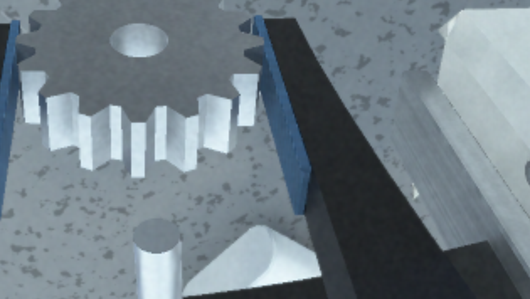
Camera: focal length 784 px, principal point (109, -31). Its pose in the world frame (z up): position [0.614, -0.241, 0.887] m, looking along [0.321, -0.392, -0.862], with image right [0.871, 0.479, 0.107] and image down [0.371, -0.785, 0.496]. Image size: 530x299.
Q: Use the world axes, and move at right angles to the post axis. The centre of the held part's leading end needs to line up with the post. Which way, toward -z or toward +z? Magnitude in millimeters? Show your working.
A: Move to the right ≈ 1.0 mm, along [0.83, 0.54, 0.10]
Move further from the camera ≈ 1.3 mm, along [0.12, 0.00, -0.99]
z: 1.0 × 0.1 + 1.3 × -0.99 = -1.2 mm
Final answer: -z, 1.2 mm
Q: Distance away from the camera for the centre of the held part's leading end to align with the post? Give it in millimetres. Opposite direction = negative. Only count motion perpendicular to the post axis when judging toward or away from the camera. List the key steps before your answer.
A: Leading end at (139, 90), post at (156, 235)
Gap along the axis ≈ 24.2 mm
Pushed straight on, it lands at (149, 243)
Its miss has a component of 7.4 px nearer to the camera
Scale that way ≈ 5.78 px/mm
Offset = 7.4 / 5.78 = 1.3 mm
Final answer: +1.3
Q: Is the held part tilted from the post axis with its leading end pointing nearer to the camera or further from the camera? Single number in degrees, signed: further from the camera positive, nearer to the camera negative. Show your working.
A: Leading end at (139, 90)
10 mm back along its center line: (139, 18)
If it were straight, that would be at (134, 15)
The difference has a component of 3.0 px nearer to the camera
At about 4.54 px/mm, that's 3.0 / 4.54 = 0.7 mm
Its back end leans asin(0.7 / 10) = 4° that way, so its leading end points further from the camera
Final answer: +4
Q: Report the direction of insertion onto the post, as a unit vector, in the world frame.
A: [0.54, -0.84, 0.07]
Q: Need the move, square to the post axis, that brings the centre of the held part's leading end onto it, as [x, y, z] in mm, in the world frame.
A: [1.0, 0.5, -1.2]
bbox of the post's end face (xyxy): [133, 218, 180, 253]
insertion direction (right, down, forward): [0.07, 0.89, 0.44]
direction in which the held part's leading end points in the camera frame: [0.02, 0.86, 0.50]
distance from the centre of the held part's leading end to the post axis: 1.6 mm
